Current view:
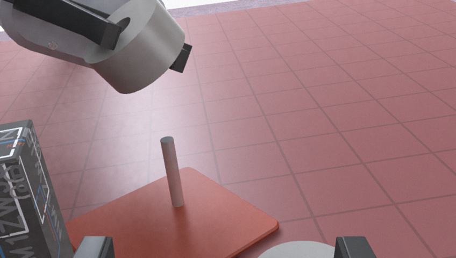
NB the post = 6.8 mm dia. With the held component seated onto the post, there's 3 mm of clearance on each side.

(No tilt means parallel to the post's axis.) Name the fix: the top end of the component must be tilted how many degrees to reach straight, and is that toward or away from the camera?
12 degrees away from the camera
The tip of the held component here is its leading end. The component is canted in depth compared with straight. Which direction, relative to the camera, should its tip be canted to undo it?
Toward the camera
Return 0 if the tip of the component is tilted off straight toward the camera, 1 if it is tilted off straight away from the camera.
1
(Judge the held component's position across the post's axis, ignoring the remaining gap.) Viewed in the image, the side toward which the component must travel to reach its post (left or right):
Right
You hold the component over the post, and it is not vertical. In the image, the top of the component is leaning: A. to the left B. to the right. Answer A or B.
A
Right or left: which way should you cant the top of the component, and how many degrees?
Right, 30 degrees
